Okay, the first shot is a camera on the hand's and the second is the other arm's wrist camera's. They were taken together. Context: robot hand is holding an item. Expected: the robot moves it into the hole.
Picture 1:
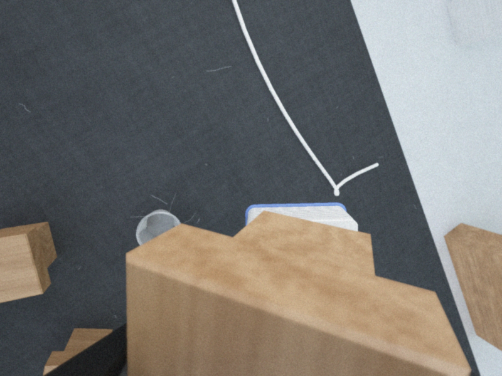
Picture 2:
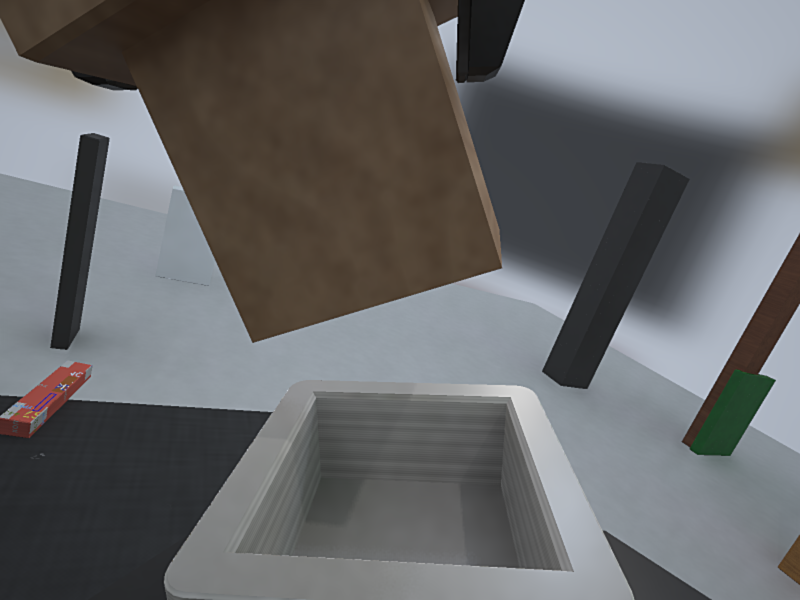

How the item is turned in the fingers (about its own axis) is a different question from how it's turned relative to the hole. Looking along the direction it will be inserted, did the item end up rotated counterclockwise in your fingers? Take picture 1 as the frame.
No

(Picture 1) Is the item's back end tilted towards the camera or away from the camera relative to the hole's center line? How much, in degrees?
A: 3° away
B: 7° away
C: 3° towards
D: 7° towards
D

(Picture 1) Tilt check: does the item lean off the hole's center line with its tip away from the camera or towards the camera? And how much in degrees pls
7° away

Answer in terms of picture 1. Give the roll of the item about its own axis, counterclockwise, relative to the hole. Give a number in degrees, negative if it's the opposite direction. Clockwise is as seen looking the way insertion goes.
-8

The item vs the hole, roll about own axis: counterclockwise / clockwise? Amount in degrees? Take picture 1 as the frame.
8° clockwise

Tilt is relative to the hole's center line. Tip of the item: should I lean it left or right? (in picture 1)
Left.

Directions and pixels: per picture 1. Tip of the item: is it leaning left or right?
Right.

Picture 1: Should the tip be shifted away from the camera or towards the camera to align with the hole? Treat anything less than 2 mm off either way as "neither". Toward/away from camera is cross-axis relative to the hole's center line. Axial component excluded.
Away

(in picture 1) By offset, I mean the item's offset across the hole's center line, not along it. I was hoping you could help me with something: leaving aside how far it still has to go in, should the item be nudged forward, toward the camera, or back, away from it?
back
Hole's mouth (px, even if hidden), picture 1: (301, 271)
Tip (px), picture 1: (305, 268)
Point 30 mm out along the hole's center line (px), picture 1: (313, 311)
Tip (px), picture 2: (395, 277)
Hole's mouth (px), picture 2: (404, 454)
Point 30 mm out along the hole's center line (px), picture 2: (403, 278)
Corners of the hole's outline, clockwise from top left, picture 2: (315, 393), (506, 399), (562, 564), (234, 546)
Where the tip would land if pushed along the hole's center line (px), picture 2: (396, 403)
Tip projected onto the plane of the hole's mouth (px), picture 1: (296, 240)

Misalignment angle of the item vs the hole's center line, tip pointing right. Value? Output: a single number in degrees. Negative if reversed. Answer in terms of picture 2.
19

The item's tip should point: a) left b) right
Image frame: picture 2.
a

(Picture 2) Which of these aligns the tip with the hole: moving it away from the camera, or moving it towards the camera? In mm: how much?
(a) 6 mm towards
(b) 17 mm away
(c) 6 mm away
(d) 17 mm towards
d

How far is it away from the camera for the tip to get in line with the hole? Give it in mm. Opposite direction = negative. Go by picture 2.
-17
